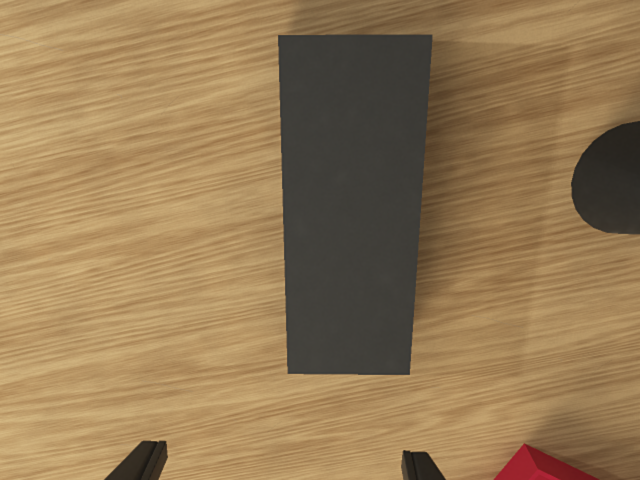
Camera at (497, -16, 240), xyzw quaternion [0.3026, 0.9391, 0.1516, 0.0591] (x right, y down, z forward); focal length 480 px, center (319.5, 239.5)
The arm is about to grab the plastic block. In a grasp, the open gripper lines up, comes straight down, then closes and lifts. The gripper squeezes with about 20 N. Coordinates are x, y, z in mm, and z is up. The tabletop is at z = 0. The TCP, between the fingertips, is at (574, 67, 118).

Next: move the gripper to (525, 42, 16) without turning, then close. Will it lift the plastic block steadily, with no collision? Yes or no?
Yes

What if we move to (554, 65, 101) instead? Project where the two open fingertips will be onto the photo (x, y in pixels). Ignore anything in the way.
(222, 380) and (439, 389)

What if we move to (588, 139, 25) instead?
(291, 422) and (427, 427)

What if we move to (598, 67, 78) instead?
(155, 403) and (337, 410)

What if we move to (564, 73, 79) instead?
(227, 374) and (416, 381)

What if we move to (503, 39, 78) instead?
(301, 217) and (513, 225)
